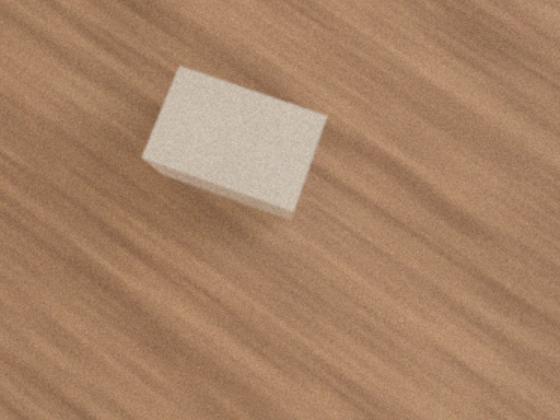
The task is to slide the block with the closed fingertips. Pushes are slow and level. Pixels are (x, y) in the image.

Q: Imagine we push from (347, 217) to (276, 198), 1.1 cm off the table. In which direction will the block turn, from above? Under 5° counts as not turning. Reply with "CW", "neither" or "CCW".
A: CW
